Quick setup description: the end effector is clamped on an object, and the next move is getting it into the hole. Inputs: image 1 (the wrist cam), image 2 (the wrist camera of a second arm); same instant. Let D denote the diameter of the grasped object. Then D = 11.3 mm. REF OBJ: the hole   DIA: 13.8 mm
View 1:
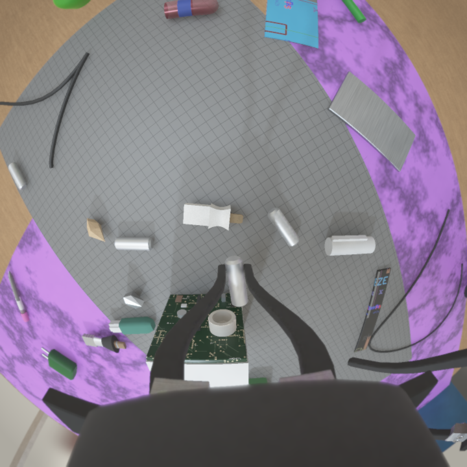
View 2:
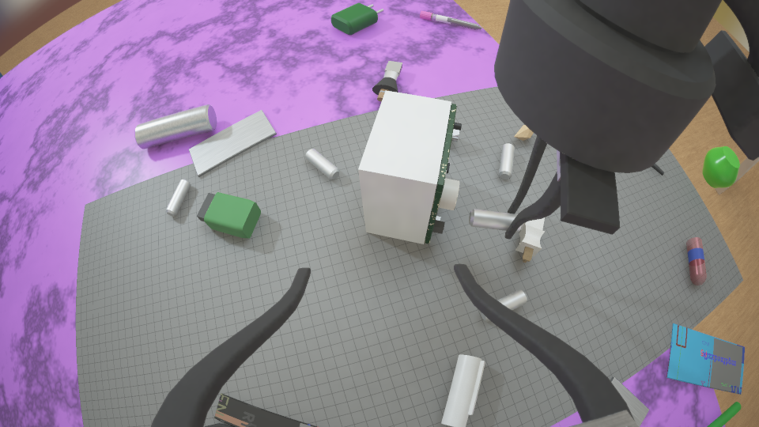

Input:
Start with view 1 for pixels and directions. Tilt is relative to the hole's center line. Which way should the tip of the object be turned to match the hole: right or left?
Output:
Left
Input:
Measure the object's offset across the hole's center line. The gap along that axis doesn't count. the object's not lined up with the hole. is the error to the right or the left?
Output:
to the right
